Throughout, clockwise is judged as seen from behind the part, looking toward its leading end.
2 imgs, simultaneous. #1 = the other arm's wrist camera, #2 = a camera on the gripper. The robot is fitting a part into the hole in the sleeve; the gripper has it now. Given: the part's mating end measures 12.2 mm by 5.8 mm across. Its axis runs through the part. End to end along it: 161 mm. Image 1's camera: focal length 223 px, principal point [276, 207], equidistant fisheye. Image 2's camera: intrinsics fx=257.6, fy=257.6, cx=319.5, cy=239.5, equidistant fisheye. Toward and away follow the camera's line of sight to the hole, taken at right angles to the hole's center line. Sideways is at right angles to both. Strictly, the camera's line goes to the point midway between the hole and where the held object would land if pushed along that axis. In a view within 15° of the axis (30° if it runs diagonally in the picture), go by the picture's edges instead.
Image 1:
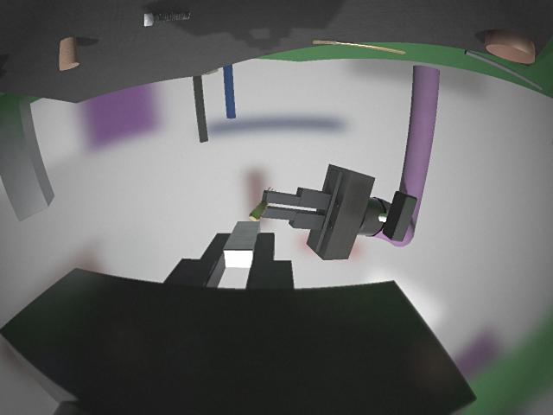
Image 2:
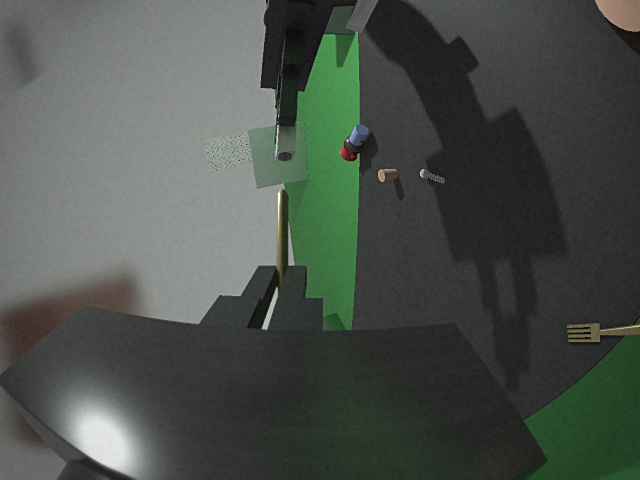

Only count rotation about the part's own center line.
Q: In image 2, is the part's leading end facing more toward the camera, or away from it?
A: away
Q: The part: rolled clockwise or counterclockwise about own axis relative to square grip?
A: counterclockwise
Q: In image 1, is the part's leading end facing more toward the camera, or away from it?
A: toward
